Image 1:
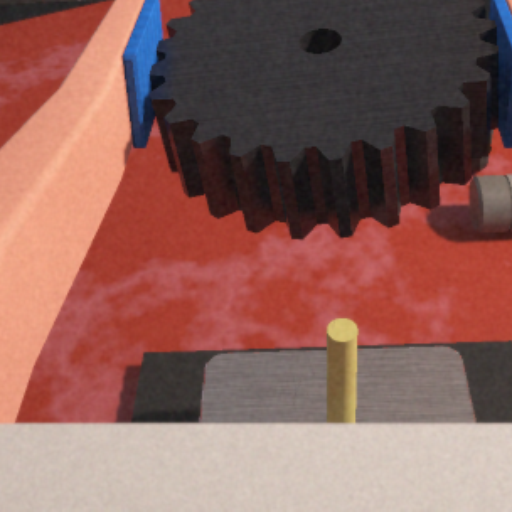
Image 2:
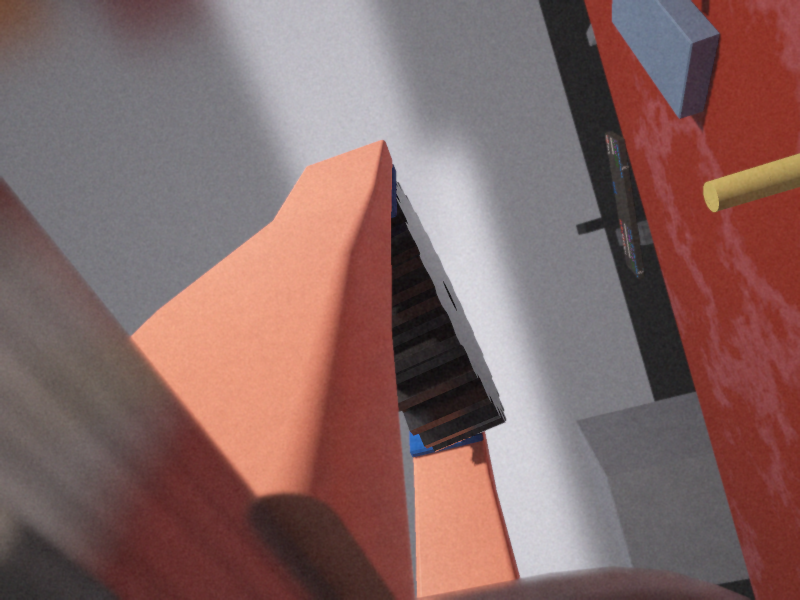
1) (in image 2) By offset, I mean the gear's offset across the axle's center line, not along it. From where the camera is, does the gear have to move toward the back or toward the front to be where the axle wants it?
back
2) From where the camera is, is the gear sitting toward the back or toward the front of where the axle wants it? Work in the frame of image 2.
front
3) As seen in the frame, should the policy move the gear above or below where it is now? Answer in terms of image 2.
Above
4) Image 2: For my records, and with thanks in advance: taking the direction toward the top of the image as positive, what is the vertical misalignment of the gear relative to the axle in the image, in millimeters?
-4 mm
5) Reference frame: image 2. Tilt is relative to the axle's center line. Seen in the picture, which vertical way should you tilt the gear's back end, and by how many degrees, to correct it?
Up, 8°
